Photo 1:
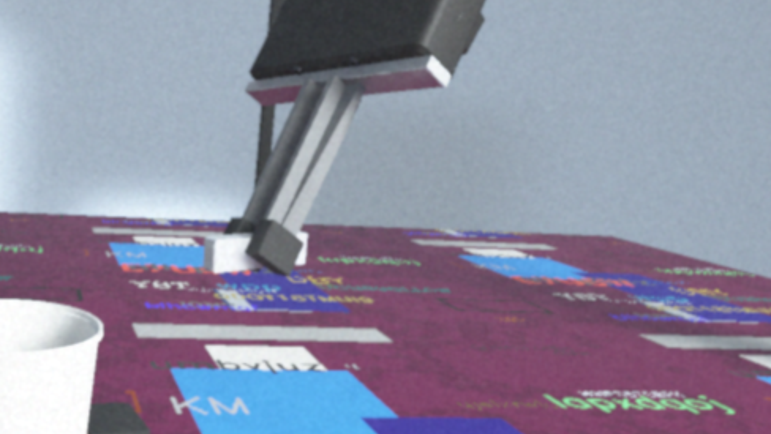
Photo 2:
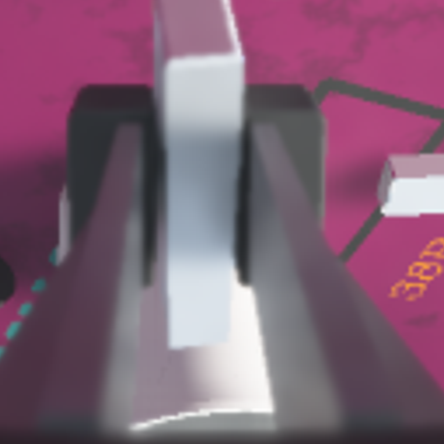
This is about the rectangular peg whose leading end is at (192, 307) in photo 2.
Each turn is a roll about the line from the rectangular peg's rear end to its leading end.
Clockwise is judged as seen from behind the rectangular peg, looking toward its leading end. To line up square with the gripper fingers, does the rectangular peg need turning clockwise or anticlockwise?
Clockwise

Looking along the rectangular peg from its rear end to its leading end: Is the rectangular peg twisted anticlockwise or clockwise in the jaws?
Anticlockwise
